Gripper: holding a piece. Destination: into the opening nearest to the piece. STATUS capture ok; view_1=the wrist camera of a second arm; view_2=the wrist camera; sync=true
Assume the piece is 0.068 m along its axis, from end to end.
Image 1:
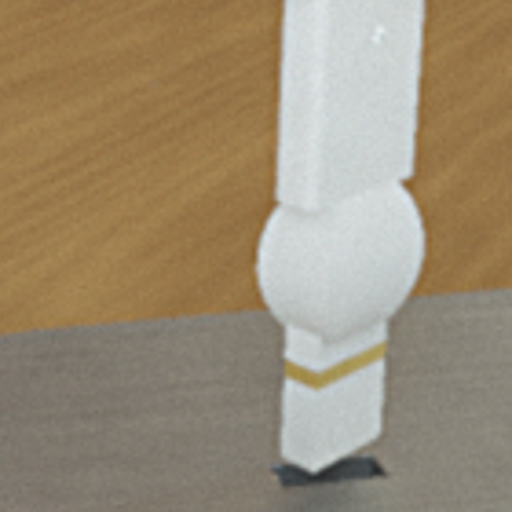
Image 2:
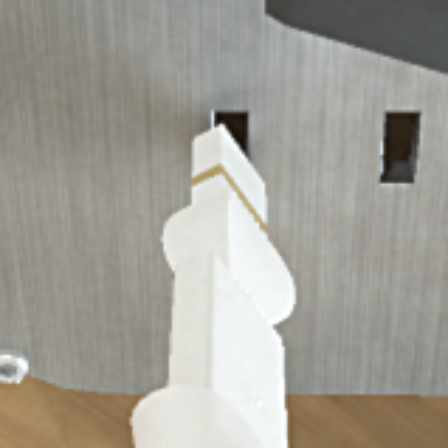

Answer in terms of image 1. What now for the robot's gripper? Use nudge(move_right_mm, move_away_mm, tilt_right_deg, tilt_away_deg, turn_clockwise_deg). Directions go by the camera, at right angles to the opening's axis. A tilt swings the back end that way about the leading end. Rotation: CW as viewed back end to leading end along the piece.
nudge(0.0, -0.1, 0, 0, 31)
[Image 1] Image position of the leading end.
[330, 447]
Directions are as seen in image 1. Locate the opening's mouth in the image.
[328, 470]
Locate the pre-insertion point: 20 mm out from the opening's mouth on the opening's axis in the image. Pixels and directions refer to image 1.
[340, 267]
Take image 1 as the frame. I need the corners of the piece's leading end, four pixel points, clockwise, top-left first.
[283, 457], [347, 423], [376, 437], [313, 472]
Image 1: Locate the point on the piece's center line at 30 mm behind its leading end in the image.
[348, 134]
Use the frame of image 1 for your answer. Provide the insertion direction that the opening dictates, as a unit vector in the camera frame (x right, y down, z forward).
[-0.01, 0.96, 0.26]
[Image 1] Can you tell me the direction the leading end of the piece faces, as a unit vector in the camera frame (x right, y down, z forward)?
[-0.01, 0.96, 0.26]
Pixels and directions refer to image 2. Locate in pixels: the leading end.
[229, 160]
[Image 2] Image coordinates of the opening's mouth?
[230, 149]
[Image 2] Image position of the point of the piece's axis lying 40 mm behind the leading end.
[229, 415]
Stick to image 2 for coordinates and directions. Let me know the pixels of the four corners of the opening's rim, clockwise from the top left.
[213, 112], [247, 112], [247, 184], [213, 184]
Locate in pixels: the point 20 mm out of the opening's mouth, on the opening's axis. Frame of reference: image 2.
[230, 258]
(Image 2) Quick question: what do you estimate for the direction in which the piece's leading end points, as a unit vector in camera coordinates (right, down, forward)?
[0.03, -0.57, 0.82]
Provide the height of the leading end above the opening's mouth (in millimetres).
2.3 mm
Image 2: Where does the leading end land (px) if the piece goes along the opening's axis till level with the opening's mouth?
[229, 148]
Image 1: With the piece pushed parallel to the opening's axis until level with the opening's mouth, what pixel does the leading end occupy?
[329, 469]
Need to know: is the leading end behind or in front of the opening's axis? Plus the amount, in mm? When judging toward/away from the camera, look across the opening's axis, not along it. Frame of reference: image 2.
in front, 0.1 mm
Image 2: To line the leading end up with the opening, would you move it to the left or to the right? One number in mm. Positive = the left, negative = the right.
-0.1
